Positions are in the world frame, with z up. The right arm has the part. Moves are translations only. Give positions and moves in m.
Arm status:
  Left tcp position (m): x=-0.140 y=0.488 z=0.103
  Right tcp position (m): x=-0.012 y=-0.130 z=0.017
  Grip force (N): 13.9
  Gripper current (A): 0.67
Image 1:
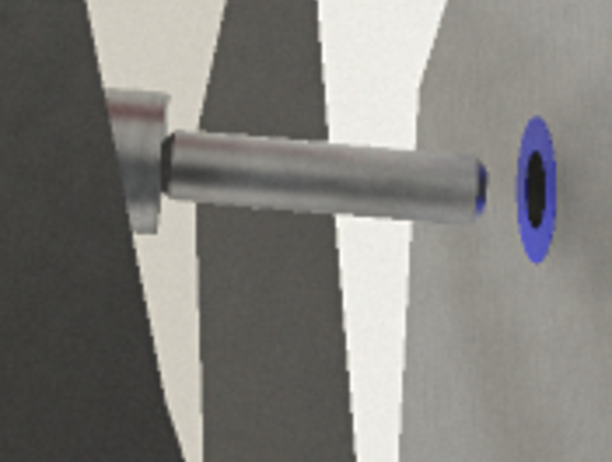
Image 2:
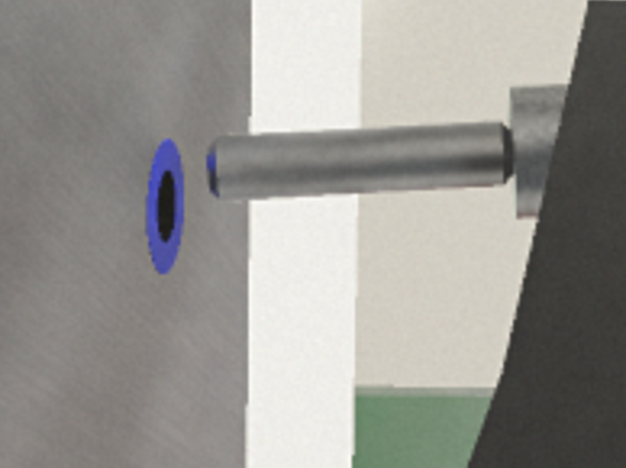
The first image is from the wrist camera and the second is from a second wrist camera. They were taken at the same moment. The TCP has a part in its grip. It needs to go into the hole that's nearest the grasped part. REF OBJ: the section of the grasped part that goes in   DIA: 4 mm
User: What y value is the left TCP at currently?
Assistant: 0.488 m

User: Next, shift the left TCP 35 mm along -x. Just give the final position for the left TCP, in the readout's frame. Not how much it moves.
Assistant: x=-0.175 y=0.488 z=0.103

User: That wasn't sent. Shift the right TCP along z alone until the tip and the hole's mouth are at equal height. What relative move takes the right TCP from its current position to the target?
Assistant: x=0.000 y=0.000 z=-0.002
